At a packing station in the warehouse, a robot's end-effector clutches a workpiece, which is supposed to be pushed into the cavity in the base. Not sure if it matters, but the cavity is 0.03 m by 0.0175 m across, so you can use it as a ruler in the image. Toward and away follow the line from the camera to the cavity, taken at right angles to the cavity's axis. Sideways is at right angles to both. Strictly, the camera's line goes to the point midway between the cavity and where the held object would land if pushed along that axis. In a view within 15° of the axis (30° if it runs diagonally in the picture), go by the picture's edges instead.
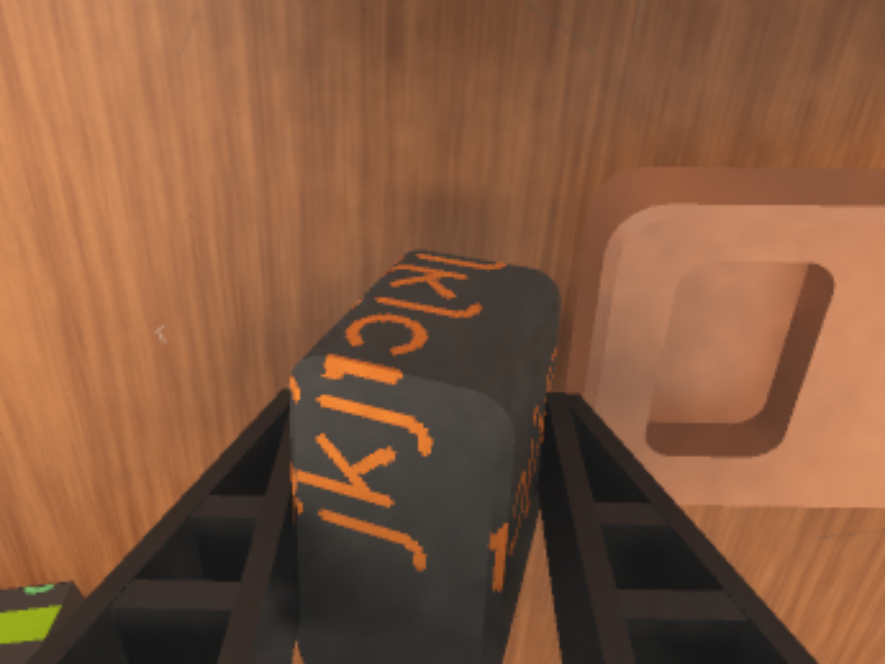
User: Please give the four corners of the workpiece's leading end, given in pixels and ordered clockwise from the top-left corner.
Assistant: [407, 252], [554, 277], [529, 522], [400, 486]
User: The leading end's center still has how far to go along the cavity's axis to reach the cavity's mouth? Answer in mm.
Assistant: 15.1 mm
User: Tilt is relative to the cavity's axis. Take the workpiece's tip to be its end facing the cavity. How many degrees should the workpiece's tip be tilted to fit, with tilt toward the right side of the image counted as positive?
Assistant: -13°
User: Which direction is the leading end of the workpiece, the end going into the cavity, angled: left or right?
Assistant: right
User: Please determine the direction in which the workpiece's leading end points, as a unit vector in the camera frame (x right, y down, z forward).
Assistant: [0.32, -0.27, 0.91]
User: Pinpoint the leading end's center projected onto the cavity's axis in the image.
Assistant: [792, 473]
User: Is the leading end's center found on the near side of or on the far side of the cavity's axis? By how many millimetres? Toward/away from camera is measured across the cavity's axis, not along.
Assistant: near side, 21.1 mm
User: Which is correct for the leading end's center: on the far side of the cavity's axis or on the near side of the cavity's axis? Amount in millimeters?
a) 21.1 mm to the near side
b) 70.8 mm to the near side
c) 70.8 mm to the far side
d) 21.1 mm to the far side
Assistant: a
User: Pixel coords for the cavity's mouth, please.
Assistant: [733, 367]
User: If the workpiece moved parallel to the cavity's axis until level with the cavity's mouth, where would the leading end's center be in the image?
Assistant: [464, 294]
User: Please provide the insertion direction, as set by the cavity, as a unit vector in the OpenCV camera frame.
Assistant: [0.02, -0.45, 0.89]
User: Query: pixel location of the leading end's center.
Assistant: [470, 391]
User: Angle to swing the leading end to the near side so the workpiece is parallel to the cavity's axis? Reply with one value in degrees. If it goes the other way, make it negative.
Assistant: 16
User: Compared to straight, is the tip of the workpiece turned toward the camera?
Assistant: No
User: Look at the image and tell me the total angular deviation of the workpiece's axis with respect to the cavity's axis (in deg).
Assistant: 21°
